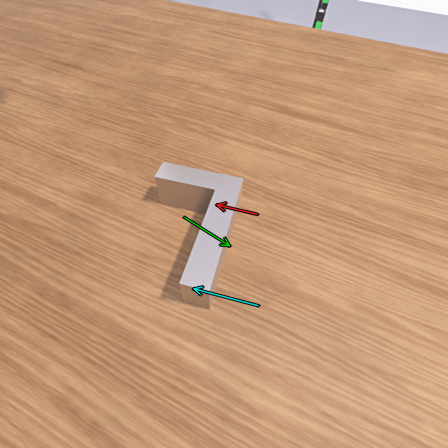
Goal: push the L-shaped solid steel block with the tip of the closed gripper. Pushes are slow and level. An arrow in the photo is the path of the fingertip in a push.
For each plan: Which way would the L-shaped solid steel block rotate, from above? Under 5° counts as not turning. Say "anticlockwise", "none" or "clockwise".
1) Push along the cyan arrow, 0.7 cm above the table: clockwise
